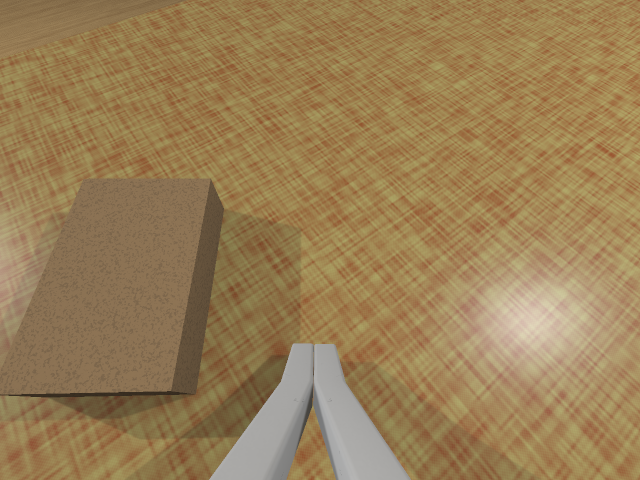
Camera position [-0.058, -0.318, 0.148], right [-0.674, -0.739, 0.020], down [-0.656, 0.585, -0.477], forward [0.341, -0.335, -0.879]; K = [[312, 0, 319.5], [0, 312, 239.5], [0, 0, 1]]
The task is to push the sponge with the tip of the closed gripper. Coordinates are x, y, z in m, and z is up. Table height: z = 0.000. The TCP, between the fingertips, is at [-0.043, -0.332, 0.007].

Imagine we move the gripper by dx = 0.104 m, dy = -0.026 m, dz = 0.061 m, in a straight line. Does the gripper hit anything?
No.

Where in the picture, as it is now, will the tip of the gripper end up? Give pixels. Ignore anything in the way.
[187, 80]

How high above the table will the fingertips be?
0.068 m

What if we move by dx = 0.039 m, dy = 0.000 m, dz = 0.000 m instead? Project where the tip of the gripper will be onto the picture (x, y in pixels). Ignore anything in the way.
[258, 291]

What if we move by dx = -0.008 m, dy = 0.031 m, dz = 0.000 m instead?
[268, 427]
